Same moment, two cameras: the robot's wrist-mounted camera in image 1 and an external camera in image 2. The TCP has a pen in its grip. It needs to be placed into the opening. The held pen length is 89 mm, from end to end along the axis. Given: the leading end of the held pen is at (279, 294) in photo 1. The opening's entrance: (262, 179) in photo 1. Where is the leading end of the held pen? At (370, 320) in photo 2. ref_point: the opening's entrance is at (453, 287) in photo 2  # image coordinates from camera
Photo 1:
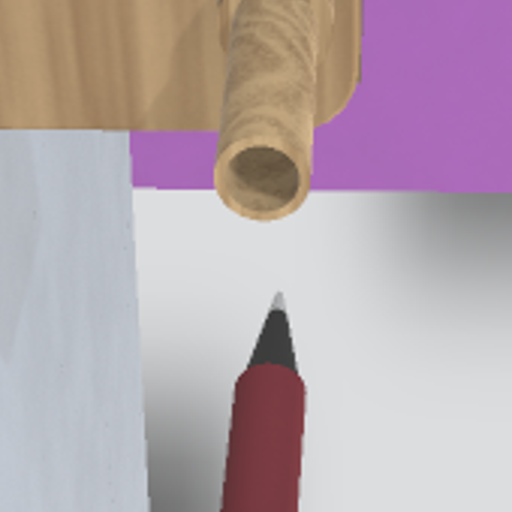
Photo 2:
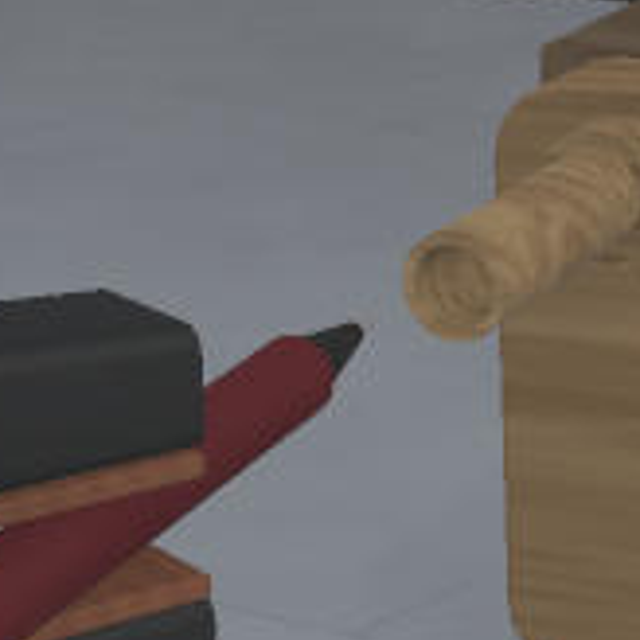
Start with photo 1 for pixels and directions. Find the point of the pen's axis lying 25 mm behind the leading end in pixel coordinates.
(264, 458)
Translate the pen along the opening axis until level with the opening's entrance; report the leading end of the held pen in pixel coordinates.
(286, 189)
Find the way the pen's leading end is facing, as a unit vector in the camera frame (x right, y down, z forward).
[0.03, -0.74, 0.67]
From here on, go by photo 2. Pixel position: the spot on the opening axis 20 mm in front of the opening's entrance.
(358, 348)
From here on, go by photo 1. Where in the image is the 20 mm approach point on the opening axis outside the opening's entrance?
(253, 283)
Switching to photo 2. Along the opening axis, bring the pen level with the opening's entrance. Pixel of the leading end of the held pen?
(465, 261)
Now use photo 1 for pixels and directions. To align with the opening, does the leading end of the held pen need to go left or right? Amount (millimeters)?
left, 2.8 mm
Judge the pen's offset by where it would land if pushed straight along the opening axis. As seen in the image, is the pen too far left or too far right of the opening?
Too far right
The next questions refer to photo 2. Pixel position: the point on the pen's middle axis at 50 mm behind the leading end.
(84, 531)
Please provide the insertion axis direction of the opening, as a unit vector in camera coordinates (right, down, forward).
[0.36, -0.24, 0.90]
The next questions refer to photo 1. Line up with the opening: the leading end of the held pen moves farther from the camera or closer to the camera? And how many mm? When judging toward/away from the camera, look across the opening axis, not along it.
closer, 1.0 mm
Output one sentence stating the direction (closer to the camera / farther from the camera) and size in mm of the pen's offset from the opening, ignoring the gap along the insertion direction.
The pen is 1.0 mm farther from the camera.
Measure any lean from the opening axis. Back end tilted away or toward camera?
away
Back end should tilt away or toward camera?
toward
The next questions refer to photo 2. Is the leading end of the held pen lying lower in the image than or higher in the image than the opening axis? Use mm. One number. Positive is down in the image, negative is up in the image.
-2.7
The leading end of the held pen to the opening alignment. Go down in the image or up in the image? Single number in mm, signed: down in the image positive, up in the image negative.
2.7
